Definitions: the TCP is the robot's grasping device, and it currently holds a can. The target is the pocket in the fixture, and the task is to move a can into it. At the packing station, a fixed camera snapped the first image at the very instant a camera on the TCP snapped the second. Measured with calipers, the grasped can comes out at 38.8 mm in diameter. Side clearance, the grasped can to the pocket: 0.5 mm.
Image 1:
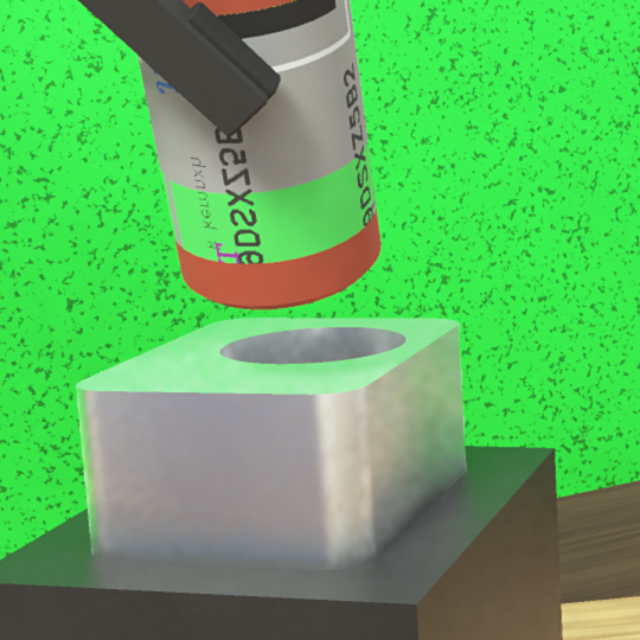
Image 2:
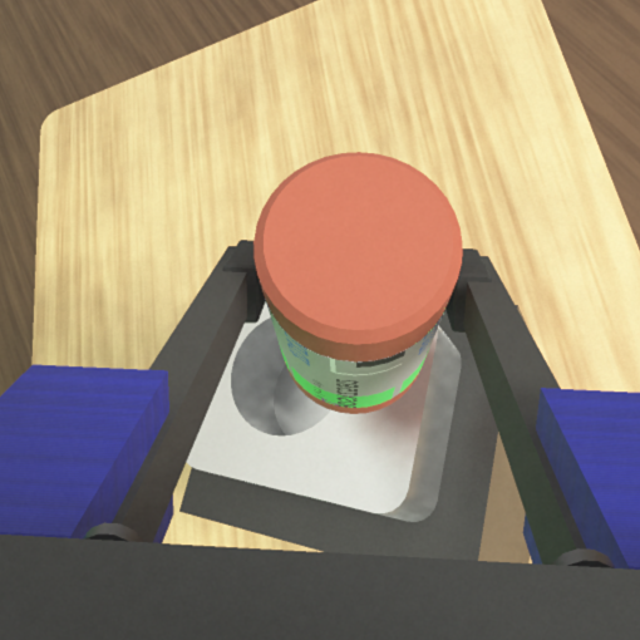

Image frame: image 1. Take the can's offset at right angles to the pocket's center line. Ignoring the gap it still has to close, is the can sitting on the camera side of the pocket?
Yes

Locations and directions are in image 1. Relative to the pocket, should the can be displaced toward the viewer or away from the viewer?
Away from the viewer

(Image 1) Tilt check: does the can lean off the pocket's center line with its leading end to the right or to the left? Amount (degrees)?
5 degrees right

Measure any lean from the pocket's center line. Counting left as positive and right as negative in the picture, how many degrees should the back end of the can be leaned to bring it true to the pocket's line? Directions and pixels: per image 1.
-5°

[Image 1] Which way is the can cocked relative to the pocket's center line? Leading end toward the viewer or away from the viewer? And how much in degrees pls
20 degrees away

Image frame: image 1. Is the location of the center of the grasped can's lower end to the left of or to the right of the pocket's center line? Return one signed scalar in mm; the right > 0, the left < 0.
-5.0

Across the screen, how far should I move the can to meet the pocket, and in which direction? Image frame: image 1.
5.0 mm to the right
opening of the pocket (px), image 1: (313, 344)
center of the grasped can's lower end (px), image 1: (283, 264)
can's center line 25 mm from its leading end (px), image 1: (263, 147)
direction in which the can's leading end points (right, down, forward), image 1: [0.08, 0.86, 0.51]
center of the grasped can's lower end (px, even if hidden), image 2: (353, 344)
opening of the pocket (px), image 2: (287, 371)
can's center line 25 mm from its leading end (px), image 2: (354, 317)
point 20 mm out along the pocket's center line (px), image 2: (258, 354)
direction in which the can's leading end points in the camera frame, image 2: [0.02, 0.38, 0.93]
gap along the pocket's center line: 21.9 mm
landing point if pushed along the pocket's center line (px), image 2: (377, 364)
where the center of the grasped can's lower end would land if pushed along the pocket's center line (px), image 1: (290, 374)
